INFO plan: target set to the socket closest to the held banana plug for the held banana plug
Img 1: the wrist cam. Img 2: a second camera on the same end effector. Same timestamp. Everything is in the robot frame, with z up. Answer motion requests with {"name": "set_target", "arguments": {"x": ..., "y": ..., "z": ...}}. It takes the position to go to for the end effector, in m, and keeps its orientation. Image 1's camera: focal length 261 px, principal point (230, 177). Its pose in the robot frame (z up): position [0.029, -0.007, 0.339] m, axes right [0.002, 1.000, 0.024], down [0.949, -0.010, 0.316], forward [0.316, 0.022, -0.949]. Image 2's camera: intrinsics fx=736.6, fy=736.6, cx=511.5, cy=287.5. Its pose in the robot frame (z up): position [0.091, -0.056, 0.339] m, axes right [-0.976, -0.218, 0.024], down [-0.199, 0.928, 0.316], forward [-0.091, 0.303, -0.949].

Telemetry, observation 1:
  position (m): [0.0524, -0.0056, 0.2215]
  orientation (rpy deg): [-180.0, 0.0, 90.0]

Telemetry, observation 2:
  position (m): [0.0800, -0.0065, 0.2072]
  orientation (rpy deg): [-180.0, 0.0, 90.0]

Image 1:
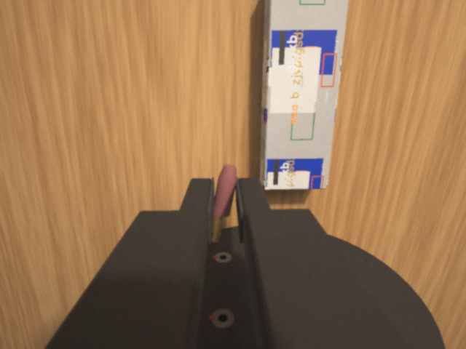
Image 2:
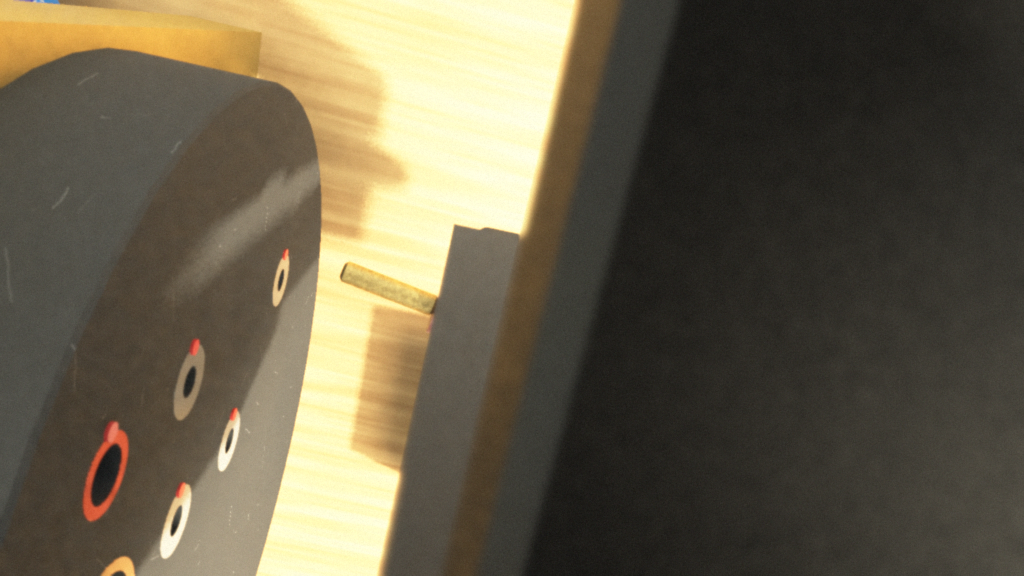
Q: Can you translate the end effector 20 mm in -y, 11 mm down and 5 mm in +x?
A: {"name": "set_target", "arguments": {"x": 0.0850, "y": -0.0265, "z": 0.1962}}
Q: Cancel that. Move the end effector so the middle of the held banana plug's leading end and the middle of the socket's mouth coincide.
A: {"name": "set_target", "arguments": {"x": 0.0905, "y": -0.0024, "z": 0.2074}}
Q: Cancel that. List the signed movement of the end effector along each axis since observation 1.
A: [0.0276, -0.0009, -0.0143]
